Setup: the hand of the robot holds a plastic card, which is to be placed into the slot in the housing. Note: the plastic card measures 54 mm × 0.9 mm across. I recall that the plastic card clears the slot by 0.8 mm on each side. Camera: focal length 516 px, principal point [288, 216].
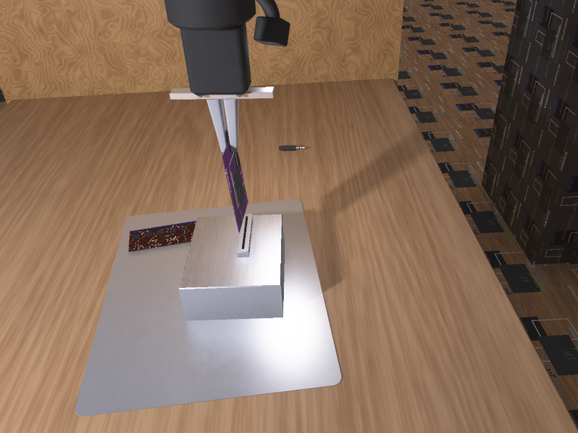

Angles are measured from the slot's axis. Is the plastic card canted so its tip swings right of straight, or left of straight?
Right
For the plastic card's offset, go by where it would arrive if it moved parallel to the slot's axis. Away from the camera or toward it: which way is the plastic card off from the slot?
away
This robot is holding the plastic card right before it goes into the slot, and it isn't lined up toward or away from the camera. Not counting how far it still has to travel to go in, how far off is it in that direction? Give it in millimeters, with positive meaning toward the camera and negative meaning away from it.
-14.4 mm
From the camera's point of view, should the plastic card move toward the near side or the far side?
Toward the near side.
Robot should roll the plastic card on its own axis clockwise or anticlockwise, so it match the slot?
anticlockwise
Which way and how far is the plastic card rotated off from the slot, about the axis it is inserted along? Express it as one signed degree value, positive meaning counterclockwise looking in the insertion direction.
-5°
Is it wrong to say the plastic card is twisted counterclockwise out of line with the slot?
Yes
